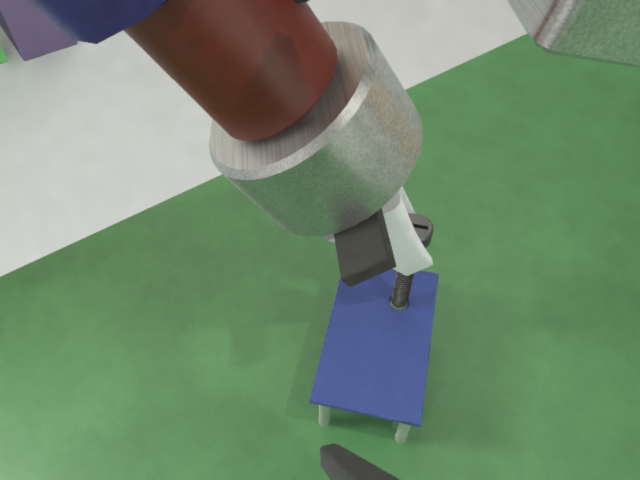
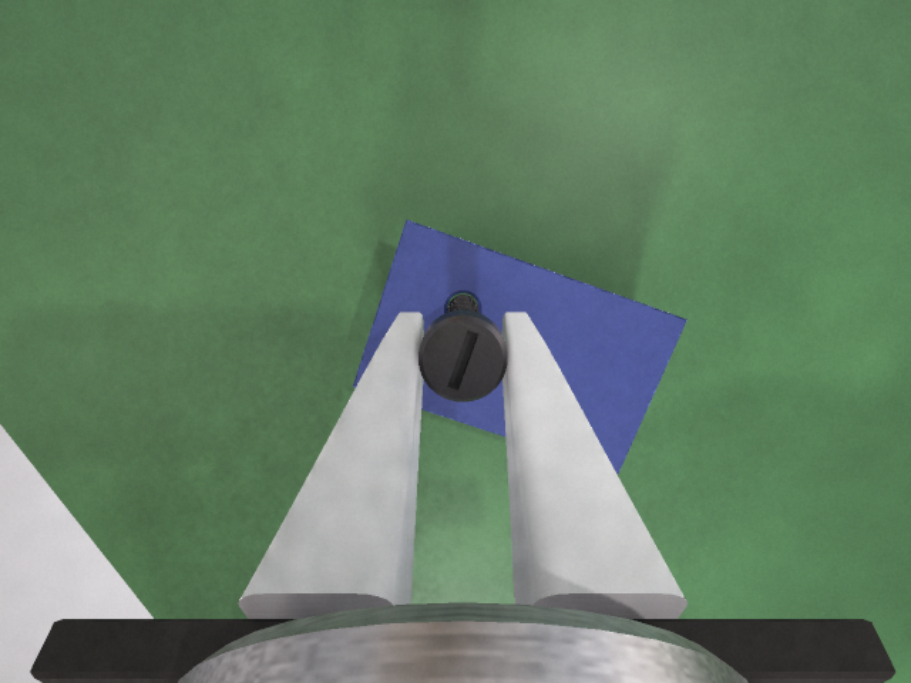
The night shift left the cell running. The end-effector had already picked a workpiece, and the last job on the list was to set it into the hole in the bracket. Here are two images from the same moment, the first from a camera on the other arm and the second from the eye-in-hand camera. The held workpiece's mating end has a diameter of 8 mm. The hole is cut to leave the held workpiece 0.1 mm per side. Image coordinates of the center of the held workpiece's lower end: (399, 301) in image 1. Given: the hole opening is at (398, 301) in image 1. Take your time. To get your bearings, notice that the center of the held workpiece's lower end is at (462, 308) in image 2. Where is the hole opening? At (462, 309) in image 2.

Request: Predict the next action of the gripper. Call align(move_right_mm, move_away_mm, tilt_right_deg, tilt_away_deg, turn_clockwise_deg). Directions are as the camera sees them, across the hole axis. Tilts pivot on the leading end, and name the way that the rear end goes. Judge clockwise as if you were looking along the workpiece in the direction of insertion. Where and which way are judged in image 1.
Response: align(-0.1, -0.1, 0, 0, 0)
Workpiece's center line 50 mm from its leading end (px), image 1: (413, 234)
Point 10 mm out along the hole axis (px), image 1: (401, 290)
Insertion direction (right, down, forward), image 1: [0.00, 0.63, 0.77]
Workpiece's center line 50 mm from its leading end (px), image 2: (462, 353)
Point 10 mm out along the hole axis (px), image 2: (463, 315)
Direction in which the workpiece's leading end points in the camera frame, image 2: [0.00, -0.22, 0.98]
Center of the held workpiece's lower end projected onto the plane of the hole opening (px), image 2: (462, 308)
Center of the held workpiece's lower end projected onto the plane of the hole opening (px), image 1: (399, 301)
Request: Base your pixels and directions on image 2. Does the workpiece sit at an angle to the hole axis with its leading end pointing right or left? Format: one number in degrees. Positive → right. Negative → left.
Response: 0
